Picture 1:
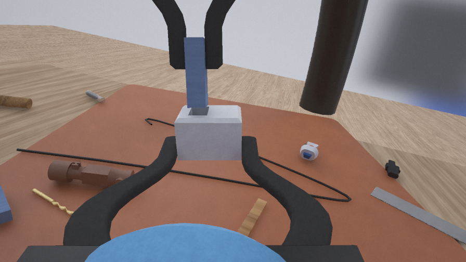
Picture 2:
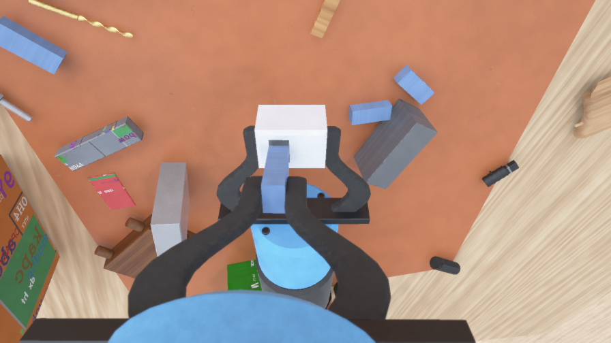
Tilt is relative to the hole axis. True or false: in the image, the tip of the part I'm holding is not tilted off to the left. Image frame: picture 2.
True
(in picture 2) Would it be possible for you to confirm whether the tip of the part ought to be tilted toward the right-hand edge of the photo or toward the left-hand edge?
It ought to be tilted toward the left-hand edge.
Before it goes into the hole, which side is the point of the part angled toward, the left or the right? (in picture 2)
It's angled toward the right.
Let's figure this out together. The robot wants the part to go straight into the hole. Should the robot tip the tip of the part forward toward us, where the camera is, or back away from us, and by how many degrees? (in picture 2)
Forward toward us, 11.4 degrees.
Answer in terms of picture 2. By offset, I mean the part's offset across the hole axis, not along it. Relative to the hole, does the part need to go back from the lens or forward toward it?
Forward toward the lens, 1.5 mm.
